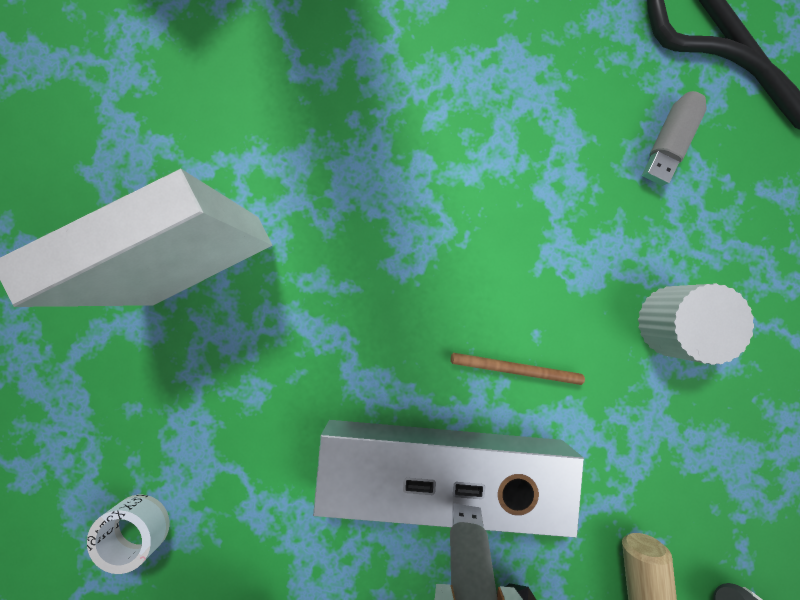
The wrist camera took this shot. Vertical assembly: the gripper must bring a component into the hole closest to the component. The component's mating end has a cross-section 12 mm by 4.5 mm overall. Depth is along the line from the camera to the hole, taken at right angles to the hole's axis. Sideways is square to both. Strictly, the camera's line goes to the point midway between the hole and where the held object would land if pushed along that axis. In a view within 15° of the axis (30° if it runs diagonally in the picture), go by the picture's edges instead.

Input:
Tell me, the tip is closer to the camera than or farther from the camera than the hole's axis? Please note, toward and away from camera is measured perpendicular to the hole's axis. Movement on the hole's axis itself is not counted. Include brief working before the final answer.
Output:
Tip at [466, 509], hole at [469, 490]
Gap along the axis ≈ 3.6 mm
Pushed straight in, it lands at [464, 504]
Its miss has a component of 11.3 px farther from the camera
Scale that way ≈ 2.24 px/mm
Offset = 11.3 / 2.24 = 5.0 mm
Final answer: Farther
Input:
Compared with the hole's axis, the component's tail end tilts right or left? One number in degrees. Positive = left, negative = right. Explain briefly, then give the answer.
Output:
Tip at [466, 509]
30 mm back along its center line: [472, 579]
If it were straight, that would be at [486, 567]
The difference has a component of 17.3 px left
At about 2.94 px/mm, that's 17.3 / 2.94 = 5.9 mm
Its tail end leans asin(5.9 / 30) = 11° that way, so its tip points right
Final answer: 11
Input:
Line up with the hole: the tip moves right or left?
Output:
Right
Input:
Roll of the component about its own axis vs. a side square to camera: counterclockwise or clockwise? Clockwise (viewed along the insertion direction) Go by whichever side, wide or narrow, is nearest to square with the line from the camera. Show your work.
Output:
Across its tip, its midline runs from [452, 507] to [480, 511]
Square to the camera, that would run from [452, 509] to [480, 509]
So it's rolled about 9° clockwise
Final answer: Clockwise
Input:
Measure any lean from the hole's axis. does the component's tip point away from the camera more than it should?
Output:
no
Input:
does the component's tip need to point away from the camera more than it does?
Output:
yes
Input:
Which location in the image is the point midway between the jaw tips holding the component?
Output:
[474, 597]
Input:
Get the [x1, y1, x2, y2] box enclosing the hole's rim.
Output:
[454, 483, 483, 497]
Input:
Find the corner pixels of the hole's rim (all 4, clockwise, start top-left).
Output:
[455, 483], [483, 486], [482, 497], [454, 494]
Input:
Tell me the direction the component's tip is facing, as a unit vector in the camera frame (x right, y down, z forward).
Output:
[0.14, -0.14, 0.98]
